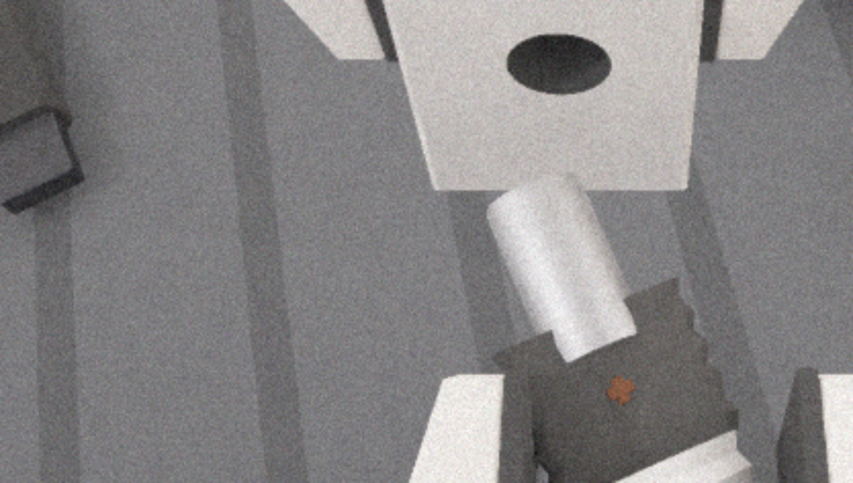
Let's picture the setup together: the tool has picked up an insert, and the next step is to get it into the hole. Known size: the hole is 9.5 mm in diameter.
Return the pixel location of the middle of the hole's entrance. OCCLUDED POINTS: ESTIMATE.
(558, 65)
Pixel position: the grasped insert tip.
(531, 193)
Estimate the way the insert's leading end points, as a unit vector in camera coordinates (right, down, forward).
[-0.40, -0.89, 0.21]
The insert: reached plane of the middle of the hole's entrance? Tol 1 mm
No
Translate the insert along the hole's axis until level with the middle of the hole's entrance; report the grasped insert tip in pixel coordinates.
(536, 66)
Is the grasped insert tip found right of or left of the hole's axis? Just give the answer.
Left
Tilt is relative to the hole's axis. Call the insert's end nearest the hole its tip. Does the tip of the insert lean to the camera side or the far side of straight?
It leans to the camera side, by 14°.
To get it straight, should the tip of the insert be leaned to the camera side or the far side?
Lean it 14° to the far side.
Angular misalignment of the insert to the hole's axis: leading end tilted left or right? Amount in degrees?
Left, 25°
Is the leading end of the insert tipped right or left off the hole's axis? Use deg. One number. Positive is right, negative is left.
-25
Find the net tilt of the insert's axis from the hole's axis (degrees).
28°
